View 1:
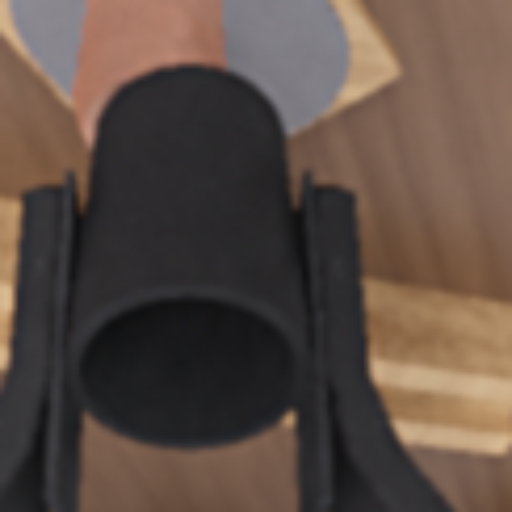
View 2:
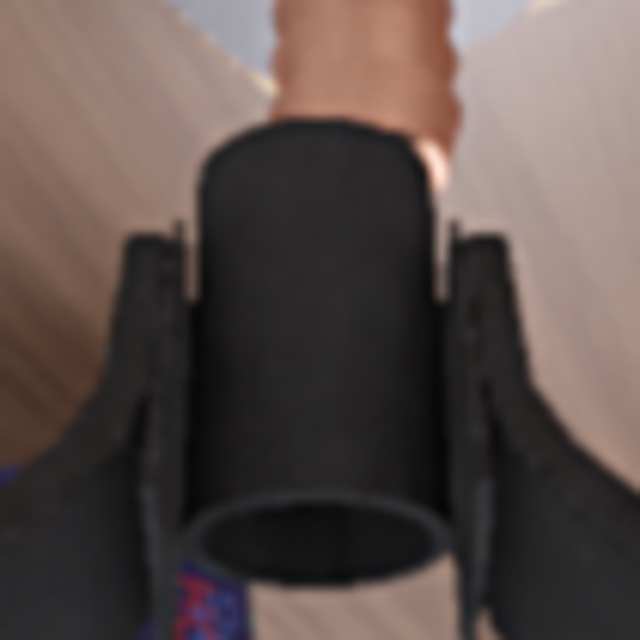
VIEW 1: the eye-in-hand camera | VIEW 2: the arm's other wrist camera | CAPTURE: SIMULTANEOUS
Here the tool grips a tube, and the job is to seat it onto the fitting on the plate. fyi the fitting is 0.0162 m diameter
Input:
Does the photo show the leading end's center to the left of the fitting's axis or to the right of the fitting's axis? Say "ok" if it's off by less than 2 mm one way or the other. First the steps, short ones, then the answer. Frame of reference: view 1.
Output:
Leading end at (189, 143), fitting at (148, 129)
Gap along the axis ≈ 1.4 mm
Pushed straight on, it lands at (189, 135)
Its miss has a component of 41.5 px right
Scale that way ≈ 10.05 px/mm
Offset = 41.5 / 10.05 = 4.1 mm
Answer: right
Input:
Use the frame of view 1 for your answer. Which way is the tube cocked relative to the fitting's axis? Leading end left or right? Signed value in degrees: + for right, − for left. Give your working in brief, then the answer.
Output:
Leading end at (189, 143)
30 mm back along its center line: (188, 367)
If it were straight, that would be at (189, 374)
The difference has a component of 1.3 px left
At about 13.0 px/mm, that's 1.3 / 13.0 = 0.1 mm
Its tail end leans asin(0.1 / 30) = 0° that way
Answer: 0
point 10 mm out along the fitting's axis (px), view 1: (144, 194)
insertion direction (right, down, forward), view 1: [0.00, -0.48, 0.88]
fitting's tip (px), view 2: (367, 174)
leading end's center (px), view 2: (316, 183)
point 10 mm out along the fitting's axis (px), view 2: (369, 278)
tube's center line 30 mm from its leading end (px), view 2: (317, 536)
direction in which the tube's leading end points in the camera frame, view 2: [0.00, -0.75, 0.66]
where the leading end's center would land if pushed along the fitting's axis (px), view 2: (316, 169)
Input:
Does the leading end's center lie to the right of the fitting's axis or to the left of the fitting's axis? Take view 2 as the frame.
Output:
left
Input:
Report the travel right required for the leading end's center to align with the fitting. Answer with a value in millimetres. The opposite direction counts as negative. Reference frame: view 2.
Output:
4.1
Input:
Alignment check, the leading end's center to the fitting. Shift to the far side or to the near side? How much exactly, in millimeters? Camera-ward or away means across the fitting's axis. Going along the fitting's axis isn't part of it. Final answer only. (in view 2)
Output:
far side, 0.7 mm
